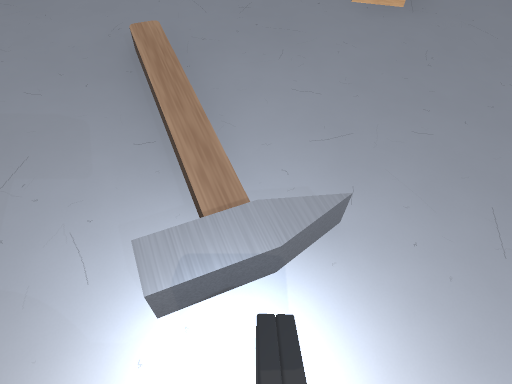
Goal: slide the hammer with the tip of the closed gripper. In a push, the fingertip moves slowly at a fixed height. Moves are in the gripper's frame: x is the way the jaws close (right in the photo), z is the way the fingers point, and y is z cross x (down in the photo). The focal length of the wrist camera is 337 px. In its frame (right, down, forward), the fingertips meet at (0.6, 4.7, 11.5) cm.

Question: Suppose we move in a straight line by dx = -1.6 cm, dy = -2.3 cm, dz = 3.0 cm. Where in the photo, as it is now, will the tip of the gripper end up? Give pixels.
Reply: (234, 232)

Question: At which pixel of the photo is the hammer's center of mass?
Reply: (225, 226)

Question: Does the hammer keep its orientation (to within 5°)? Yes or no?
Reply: Yes
